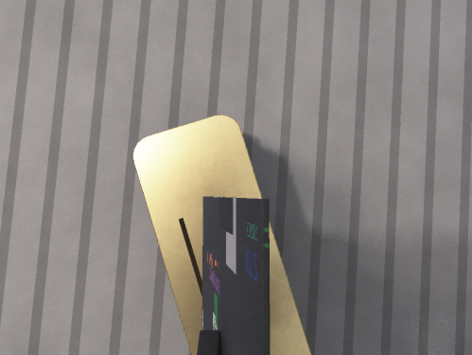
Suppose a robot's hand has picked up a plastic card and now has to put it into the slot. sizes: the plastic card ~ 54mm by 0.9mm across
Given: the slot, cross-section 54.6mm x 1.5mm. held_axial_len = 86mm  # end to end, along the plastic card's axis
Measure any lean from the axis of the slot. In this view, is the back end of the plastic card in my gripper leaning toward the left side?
No
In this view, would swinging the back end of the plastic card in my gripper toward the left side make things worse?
No
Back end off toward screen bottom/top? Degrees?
Toward screen top, 2°
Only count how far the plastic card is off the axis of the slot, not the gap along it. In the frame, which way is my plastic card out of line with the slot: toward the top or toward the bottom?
top
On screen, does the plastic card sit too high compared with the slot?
Yes
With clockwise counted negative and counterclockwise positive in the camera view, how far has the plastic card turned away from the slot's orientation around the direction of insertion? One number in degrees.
-18°
